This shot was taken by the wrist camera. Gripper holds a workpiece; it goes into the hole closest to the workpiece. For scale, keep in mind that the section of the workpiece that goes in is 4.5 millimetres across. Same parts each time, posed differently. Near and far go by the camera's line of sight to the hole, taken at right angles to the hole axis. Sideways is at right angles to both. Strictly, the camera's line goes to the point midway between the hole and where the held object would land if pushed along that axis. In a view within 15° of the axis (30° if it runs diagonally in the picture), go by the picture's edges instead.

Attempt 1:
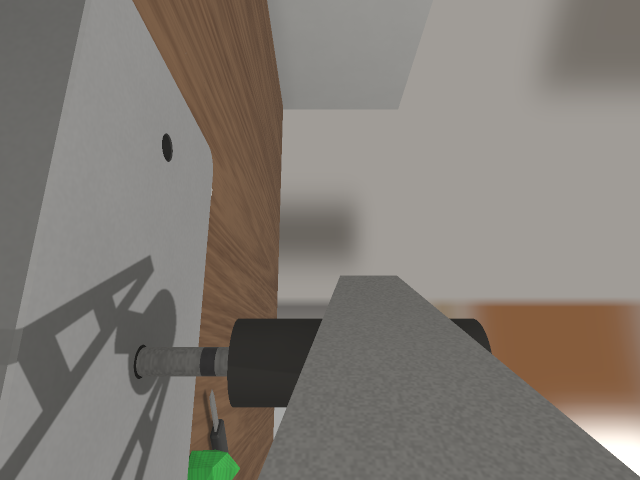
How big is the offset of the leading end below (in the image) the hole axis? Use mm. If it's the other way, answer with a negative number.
0.0

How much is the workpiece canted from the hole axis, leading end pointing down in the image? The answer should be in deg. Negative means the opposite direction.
0

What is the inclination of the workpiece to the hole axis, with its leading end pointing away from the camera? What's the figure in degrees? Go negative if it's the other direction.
0
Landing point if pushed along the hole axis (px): [141, 361]

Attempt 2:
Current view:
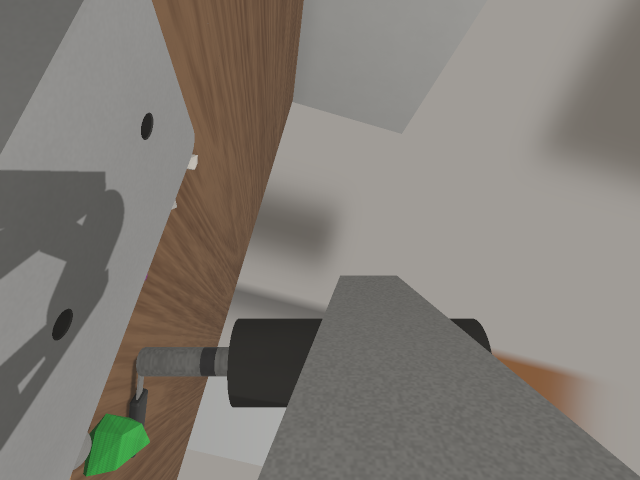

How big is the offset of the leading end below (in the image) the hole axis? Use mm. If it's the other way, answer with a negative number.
2.6

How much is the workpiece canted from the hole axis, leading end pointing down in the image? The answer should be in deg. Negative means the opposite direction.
13

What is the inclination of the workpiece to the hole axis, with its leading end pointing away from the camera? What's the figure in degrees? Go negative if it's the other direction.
9
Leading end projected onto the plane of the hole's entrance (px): [51, 339]

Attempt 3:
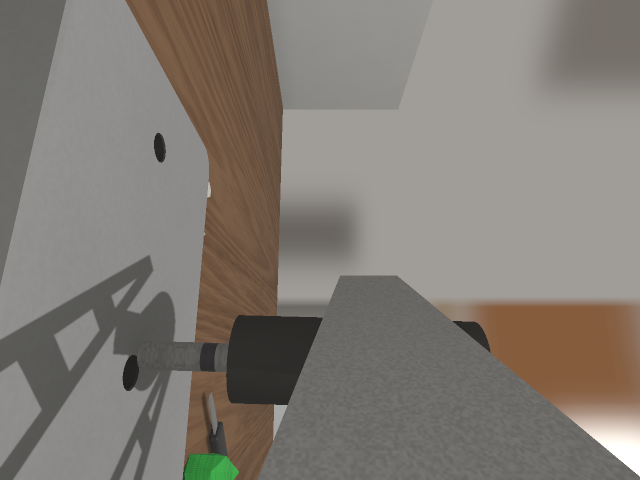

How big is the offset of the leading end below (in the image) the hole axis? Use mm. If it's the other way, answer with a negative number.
-2.7

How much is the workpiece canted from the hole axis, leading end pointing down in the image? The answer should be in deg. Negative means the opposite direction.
-2

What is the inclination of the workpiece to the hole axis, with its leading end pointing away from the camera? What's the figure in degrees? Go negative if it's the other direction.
1
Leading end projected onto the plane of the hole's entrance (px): [142, 355]
